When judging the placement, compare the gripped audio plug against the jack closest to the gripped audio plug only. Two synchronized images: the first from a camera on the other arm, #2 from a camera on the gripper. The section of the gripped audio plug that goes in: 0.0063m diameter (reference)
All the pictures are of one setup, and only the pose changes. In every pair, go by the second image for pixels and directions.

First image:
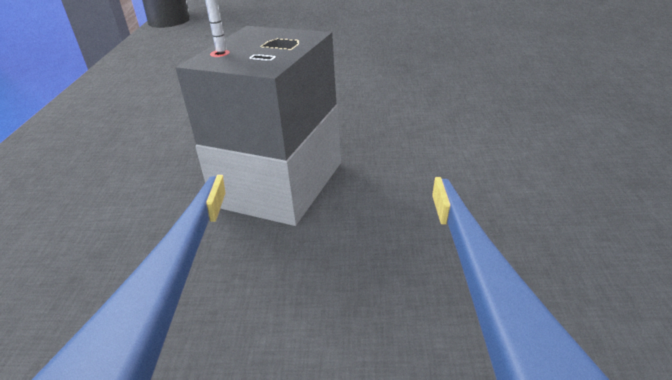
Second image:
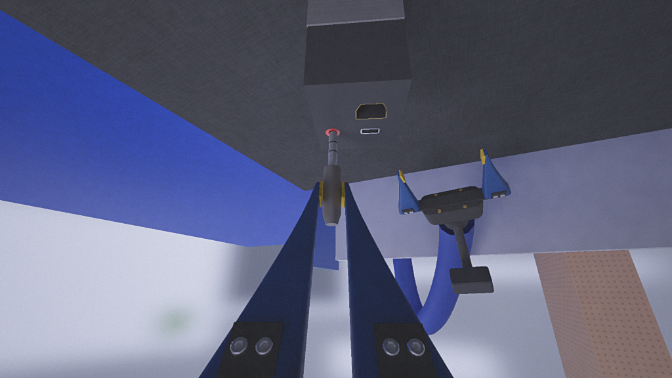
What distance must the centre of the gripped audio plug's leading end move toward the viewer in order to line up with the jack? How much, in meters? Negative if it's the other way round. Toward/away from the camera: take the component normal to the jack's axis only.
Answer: -0.0013

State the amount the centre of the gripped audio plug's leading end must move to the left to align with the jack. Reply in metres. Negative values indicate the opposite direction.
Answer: 0.0004

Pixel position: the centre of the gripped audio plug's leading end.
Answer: (333, 132)

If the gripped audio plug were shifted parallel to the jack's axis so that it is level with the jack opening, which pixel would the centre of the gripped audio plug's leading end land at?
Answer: (333, 131)

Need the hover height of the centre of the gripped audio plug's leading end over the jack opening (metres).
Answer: 0.0008 m

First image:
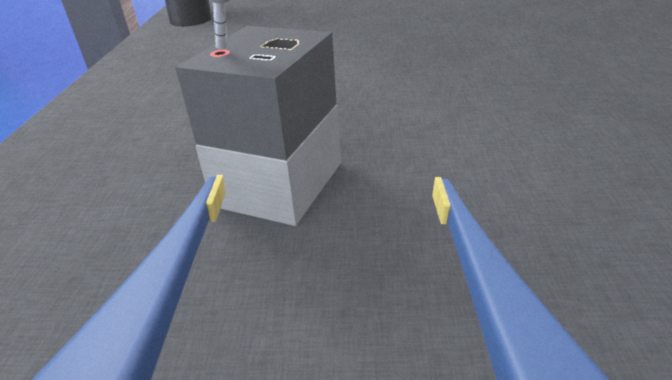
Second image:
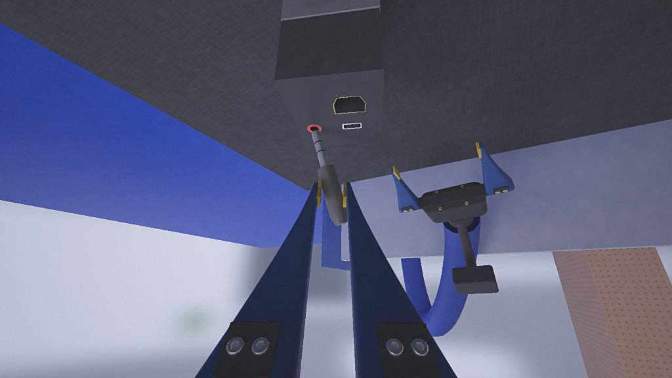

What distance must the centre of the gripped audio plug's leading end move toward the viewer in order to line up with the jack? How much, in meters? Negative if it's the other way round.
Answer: -0.0011

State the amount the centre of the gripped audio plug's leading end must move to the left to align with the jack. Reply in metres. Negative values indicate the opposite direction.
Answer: 0.0009

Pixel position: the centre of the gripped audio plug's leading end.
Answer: (315, 131)

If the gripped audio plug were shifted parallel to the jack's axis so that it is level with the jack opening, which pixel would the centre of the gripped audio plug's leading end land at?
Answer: (315, 128)

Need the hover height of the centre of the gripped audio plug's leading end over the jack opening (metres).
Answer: 0.0032 m

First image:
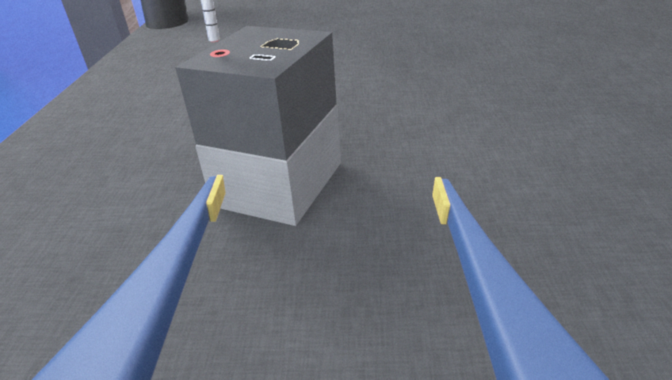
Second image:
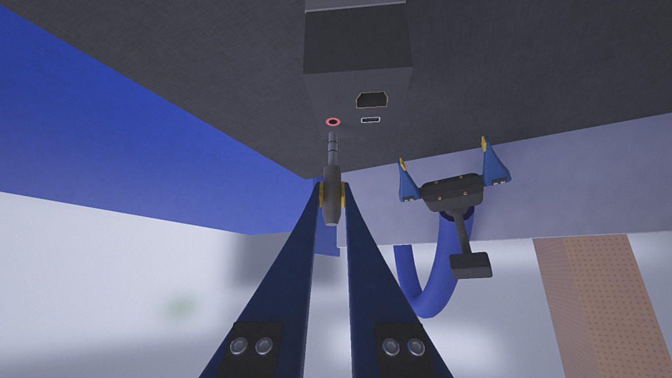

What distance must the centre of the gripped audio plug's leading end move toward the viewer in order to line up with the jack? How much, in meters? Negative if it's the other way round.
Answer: 0.0023

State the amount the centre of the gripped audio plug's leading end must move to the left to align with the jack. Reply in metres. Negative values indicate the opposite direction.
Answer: 0.0000

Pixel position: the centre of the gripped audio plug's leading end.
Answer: (333, 132)

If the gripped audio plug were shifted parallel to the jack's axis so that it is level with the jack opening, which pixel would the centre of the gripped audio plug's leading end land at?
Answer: (333, 123)

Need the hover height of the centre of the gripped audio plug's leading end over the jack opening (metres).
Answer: 0.0078 m

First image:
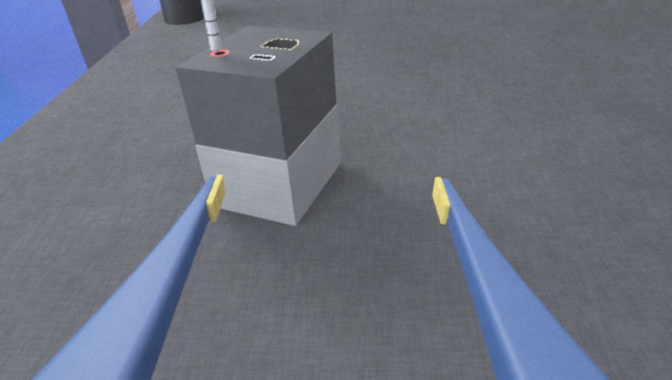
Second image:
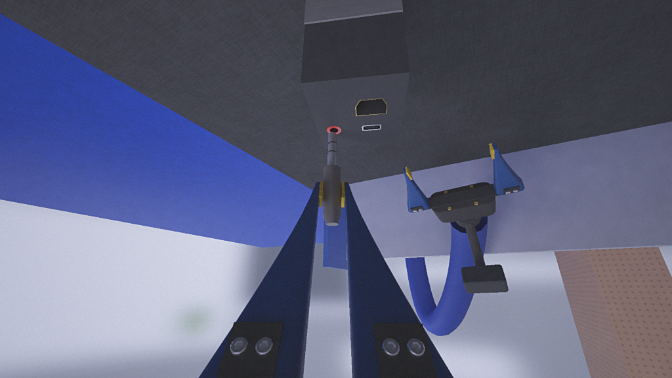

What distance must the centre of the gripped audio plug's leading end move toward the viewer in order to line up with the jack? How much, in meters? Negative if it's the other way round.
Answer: 0.0011

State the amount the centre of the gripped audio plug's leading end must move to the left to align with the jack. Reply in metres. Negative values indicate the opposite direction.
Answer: -0.0013

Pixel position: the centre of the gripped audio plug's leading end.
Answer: (332, 133)

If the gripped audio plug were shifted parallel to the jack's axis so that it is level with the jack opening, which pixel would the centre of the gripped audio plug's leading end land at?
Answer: (332, 131)

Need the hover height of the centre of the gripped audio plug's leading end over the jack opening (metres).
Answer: 0.0020 m

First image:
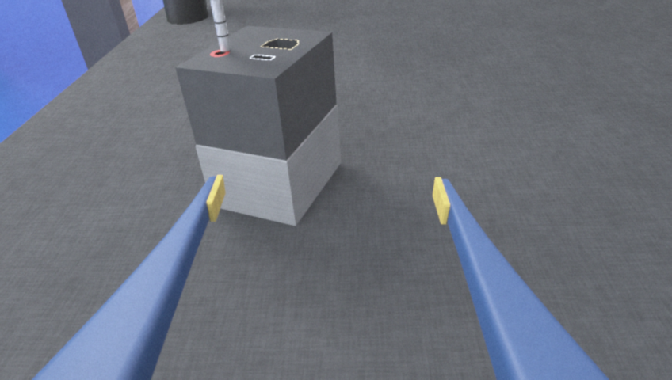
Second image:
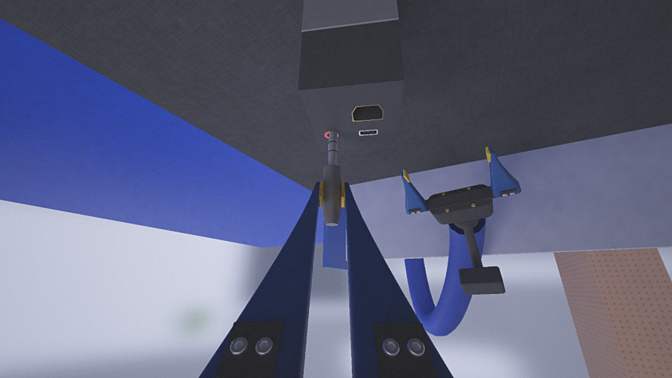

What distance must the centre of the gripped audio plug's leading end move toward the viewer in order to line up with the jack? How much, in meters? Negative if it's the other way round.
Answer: -0.0038

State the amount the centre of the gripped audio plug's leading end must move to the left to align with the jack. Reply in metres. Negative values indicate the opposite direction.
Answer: 0.0012

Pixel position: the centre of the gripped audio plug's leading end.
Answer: (333, 132)

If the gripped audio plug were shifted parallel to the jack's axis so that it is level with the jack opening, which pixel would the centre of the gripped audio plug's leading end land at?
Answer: (333, 132)

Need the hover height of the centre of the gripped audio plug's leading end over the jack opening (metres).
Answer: 0.0001 m
